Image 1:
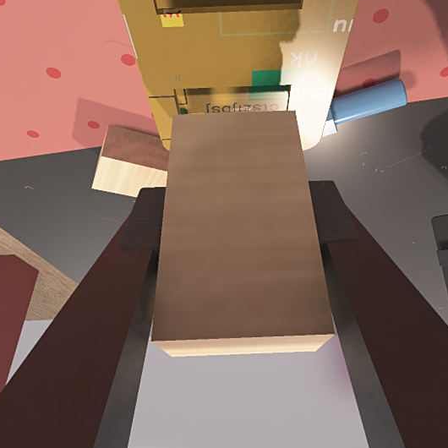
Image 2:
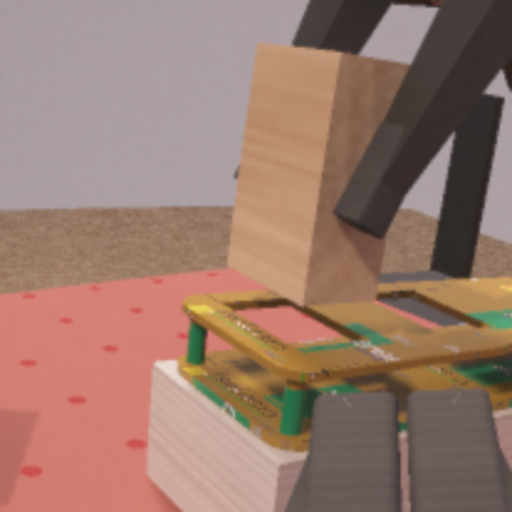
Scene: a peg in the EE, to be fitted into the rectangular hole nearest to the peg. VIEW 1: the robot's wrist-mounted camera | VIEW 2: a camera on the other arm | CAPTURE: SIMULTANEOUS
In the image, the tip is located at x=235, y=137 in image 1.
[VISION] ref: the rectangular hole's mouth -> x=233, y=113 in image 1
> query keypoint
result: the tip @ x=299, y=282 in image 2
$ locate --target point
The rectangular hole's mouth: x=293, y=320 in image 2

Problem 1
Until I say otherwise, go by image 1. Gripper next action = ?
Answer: It's lined up and straight, so push it straight in.
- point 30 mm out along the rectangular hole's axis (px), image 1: x=236, y=197
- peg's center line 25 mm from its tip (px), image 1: x=238, y=213
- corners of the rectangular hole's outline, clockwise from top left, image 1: x=173, y=89, x=291, y=84, x=284, y=134, x=184, y=138
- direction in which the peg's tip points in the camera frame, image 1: [-0.03, -0.82, 0.57]
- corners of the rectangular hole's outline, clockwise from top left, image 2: x=220, y=302, x=291, y=297, x=370, y=339, x=295, y=348
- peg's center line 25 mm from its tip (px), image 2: x=313, y=181
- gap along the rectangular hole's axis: 10 mm
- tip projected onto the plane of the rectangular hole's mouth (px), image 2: x=293, y=321
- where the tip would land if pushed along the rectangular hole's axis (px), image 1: x=234, y=113
